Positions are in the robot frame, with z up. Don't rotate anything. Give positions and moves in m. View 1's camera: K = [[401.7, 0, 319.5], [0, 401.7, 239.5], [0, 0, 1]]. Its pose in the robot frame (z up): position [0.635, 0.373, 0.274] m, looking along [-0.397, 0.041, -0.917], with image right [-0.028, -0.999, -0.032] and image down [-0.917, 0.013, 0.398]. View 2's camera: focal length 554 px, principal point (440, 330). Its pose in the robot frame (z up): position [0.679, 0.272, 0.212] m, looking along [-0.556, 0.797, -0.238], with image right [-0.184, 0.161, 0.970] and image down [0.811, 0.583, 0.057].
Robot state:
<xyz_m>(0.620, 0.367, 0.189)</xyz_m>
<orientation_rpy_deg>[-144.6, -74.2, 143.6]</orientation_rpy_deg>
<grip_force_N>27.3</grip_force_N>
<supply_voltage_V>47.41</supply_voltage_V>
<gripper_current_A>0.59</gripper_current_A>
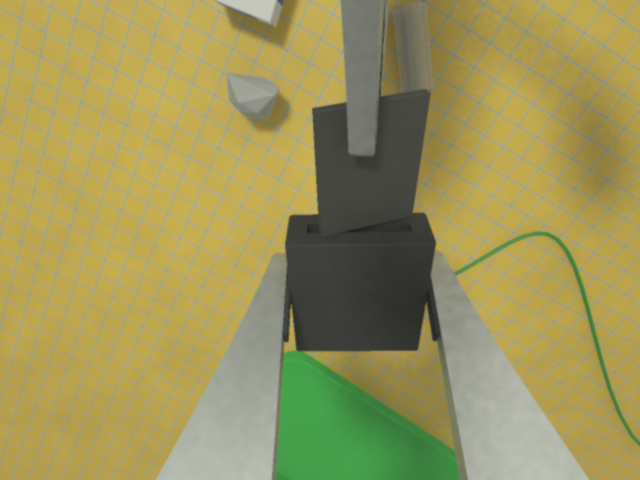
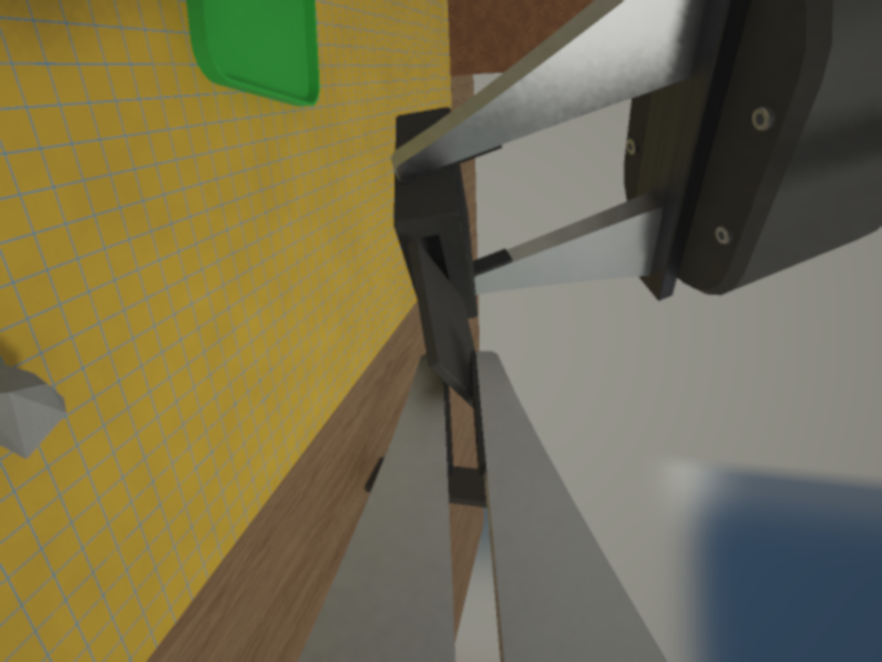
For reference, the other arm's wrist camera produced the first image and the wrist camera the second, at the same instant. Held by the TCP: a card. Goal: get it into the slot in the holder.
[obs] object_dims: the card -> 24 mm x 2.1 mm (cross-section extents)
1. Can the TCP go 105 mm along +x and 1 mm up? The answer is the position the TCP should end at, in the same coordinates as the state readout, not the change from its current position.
(0.725, 0.367, 0.190)

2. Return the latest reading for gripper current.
0.59 A
